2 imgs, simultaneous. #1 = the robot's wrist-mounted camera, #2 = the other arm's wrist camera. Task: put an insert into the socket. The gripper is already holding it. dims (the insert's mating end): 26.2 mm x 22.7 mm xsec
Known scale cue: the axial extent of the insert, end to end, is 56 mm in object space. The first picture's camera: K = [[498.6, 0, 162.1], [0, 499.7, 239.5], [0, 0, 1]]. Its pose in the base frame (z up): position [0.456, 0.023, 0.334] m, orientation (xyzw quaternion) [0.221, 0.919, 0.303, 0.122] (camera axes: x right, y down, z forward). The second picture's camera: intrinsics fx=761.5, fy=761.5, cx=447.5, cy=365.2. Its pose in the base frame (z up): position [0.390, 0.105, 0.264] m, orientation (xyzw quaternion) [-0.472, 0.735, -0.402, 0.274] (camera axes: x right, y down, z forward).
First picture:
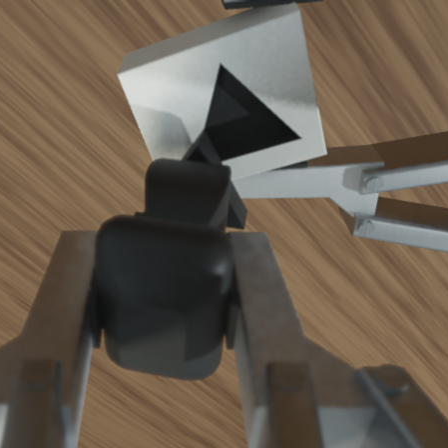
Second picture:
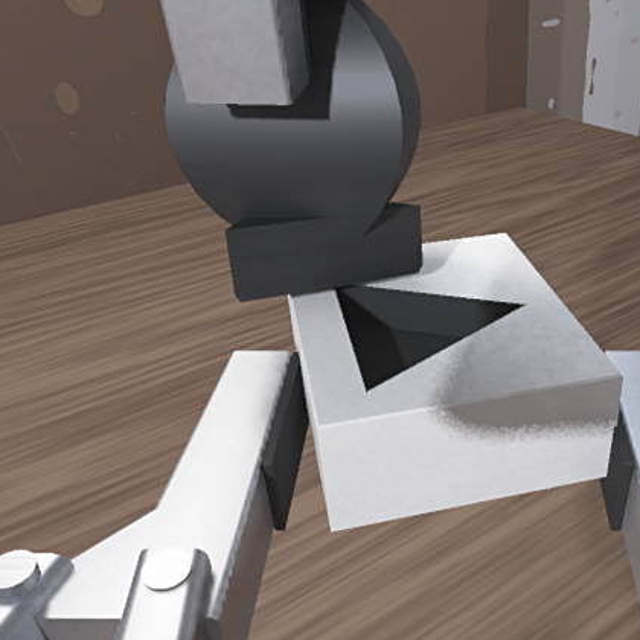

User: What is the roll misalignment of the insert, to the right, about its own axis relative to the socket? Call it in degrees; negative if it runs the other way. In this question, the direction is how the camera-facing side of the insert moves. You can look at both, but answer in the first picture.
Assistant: +20
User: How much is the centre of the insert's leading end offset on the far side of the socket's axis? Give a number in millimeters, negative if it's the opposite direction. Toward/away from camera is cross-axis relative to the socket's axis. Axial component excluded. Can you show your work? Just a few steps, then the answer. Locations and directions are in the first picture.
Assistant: The first picture: tip at x=201, y=178, socket at x=238, y=126
The second picture: tip at x=318, y=273, socket at x=409, y=321
Let g be the gap along the axis, d the offset away from the first picture's camera, and s the offset to the right in the first picture
s ≈ -10.4 mm
In the first picture it looks 11.7 mm out along the axis: 0.42 g + 0.9 d + 0.09 s = 11.7
In the second picture it looks 7.5 mm out along the axis: 0.86 g + 0.01 d - 0.5 s = 7.5
Solving: g = 2.5 mm, d = 12.9 mm
Answer: +12.9
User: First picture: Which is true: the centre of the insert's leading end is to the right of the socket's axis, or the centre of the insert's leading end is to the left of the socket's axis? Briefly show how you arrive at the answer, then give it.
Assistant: Tip at x=201, y=178, socket at x=238, y=126
Gap along the axis ≈ 2.4 mm
Pushed straight in, it lands at x=201, y=174
Its miss has a component of 40.3 px to the left
Scale that way ≈ 3.87 px/mm
Offset = 40.3 / 3.87 = 10.4 mm
Answer: Left
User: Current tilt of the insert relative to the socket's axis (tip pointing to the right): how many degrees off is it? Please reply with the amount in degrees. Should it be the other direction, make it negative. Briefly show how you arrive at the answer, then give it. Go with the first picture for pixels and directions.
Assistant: Tip at x=201, y=178
50 mm back along its center line: x=158, y=317
If it were straight, that would be at x=202, y=315
The difference has a component of 44.1 px to the left
At about 5.31 px/mm, that's 44.1 / 5.31 = 8.3 mm
Its back end leans asin(8.3 / 50) = 10° that way, so its tip points to the right
Answer: +10
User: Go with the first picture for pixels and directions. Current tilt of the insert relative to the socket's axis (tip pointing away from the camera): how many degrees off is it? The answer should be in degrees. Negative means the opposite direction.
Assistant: -1
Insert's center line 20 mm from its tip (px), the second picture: x=303, y=128
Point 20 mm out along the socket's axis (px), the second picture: x=401, y=176
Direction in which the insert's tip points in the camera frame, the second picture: [0.03, 0.91, 0.41]
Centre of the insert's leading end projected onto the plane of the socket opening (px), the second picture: x=320, y=288
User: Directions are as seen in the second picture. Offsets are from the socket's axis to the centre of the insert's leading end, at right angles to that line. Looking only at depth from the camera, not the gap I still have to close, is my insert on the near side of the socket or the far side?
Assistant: It's on the far side.
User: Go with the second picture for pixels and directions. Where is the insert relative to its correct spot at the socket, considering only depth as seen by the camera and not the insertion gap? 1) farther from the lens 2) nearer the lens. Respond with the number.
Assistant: 1
